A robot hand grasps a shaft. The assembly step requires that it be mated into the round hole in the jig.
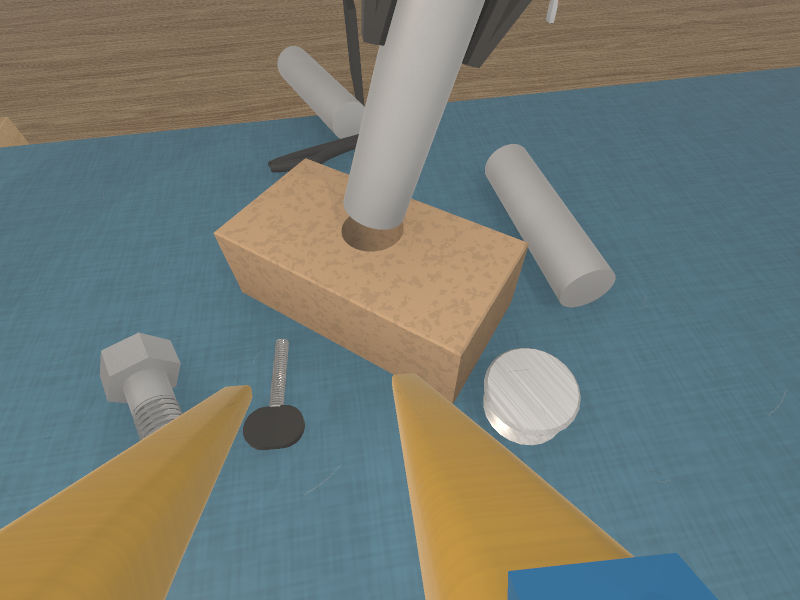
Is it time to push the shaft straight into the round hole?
Not yet. Swing the shaft's rear end 18° left, pivoting on its tip. Shift the shaft 1 mm left and 5 mm towards the camera. Then guide it straight in.

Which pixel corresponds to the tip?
[374, 208]

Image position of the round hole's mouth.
[372, 229]

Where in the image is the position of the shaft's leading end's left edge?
[343, 203]

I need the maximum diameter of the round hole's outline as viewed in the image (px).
62

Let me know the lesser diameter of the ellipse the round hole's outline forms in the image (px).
43

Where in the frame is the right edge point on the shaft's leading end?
[403, 213]

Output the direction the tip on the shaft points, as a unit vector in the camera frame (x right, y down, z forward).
[-0.28, 0.63, 0.72]

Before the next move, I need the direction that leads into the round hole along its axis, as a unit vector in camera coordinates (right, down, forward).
[0.02, 0.61, 0.79]

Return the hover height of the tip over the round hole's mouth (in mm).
7

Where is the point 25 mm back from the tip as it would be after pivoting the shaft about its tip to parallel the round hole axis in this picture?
[369, 156]
